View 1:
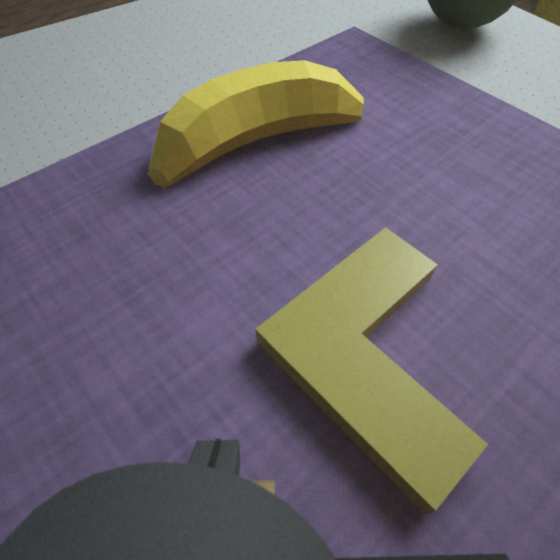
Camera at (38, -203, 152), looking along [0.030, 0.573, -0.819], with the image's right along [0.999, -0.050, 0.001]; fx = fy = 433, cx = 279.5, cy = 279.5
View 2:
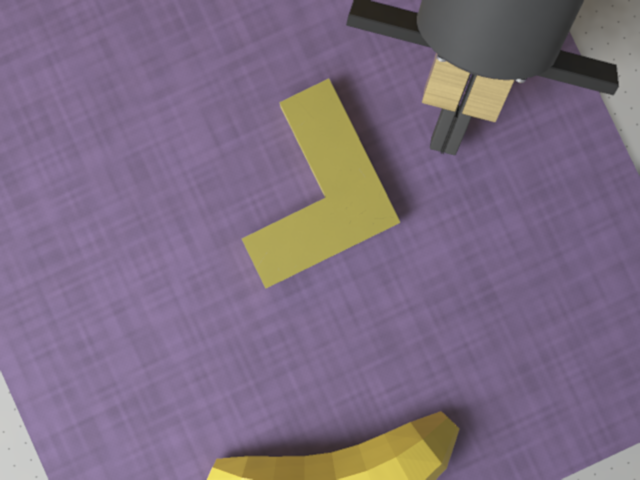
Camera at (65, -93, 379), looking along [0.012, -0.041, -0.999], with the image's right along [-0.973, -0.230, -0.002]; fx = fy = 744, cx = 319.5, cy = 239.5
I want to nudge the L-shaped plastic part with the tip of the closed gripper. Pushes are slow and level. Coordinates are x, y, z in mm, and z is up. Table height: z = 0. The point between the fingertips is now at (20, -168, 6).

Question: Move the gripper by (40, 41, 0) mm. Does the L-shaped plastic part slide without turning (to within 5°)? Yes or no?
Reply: No

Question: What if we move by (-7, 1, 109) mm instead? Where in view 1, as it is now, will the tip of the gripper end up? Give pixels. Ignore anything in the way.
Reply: (45, 214)

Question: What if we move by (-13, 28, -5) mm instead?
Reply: (187, 379)

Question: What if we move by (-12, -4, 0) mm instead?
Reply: (179, 468)

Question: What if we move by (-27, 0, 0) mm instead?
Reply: (133, 457)

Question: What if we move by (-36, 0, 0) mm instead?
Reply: (106, 459)
